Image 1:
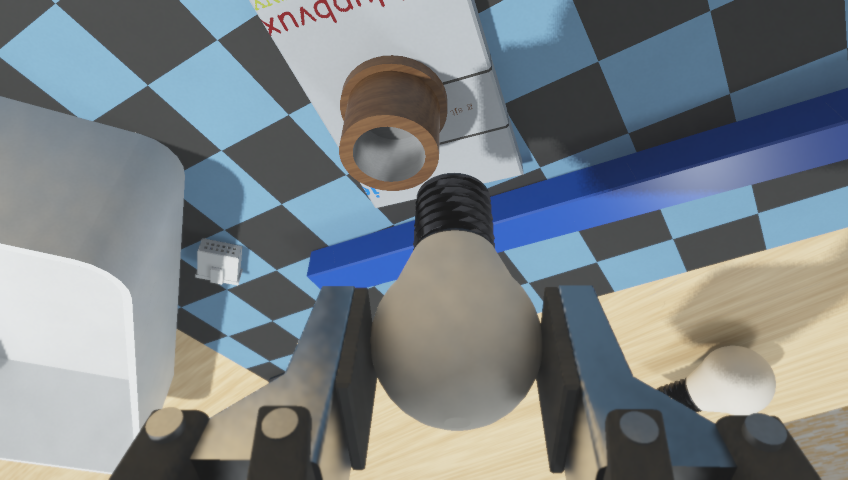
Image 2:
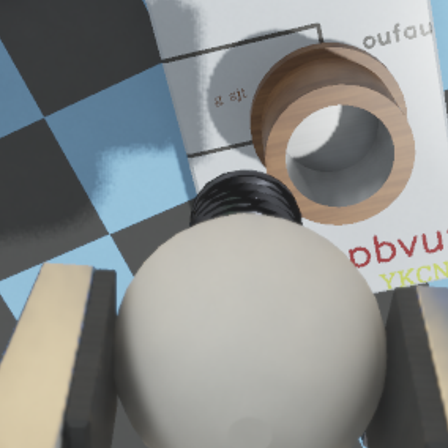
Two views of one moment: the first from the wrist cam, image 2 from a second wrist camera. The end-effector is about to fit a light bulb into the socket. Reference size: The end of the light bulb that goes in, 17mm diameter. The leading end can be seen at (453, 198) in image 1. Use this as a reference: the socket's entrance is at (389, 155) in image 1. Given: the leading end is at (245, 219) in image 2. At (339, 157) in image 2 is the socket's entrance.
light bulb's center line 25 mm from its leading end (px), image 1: (454, 290)
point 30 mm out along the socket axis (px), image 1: (379, 248)
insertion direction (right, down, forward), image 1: [0.03, -0.77, 0.64]
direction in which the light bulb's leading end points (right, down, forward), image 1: [0.02, -0.76, 0.65]
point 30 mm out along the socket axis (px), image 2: (365, 231)
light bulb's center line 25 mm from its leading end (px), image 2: (247, 301)
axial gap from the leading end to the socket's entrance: 19.1 mm
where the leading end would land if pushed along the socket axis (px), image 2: (243, 173)
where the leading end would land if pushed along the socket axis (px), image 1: (452, 142)
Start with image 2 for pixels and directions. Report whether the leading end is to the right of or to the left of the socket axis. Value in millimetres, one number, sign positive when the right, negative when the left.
-16.5
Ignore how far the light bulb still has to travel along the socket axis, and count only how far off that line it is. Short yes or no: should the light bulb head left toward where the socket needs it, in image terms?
No
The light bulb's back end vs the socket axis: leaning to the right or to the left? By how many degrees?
left, 1°
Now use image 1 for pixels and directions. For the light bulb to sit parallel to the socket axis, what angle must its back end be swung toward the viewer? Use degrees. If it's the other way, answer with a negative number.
-1
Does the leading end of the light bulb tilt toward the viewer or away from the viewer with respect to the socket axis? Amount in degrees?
away, 1°
